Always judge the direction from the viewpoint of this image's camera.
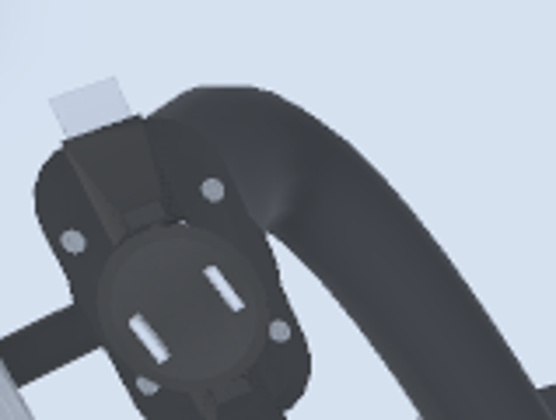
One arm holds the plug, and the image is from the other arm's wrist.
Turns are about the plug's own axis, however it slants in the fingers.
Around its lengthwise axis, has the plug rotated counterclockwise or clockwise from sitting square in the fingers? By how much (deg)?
12.0° counterclockwise
